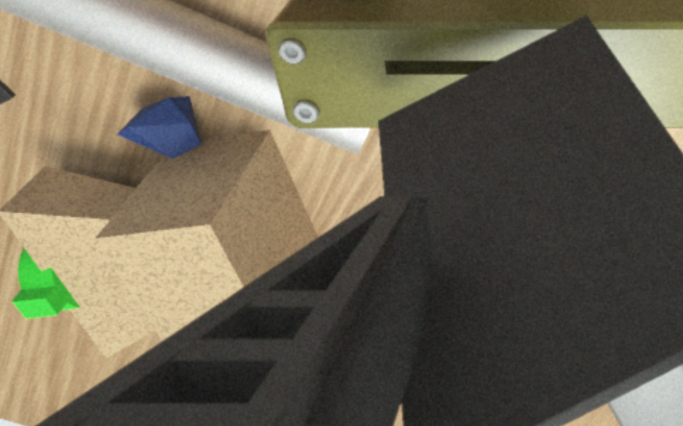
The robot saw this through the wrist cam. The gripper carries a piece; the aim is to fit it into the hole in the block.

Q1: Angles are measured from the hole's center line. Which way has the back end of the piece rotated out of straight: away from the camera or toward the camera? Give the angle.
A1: Toward the camera, 4°

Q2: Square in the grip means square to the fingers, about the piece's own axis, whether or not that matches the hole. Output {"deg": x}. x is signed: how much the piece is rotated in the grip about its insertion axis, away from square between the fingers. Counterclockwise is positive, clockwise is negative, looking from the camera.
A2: {"deg": 22}

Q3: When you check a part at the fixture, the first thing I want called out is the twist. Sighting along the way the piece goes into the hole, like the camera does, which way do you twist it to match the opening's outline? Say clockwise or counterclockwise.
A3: clockwise

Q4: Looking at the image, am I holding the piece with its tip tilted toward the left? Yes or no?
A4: Yes

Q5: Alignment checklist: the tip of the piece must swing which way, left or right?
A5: right

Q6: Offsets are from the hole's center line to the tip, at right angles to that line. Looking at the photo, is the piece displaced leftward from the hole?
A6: Yes

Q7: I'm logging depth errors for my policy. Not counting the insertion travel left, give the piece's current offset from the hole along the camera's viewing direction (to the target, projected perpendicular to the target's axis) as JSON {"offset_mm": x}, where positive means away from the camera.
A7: {"offset_mm": -2}

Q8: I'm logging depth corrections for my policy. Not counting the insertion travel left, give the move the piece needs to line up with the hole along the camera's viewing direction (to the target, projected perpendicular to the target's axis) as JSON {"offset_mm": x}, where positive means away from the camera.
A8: {"offset_mm": 2}
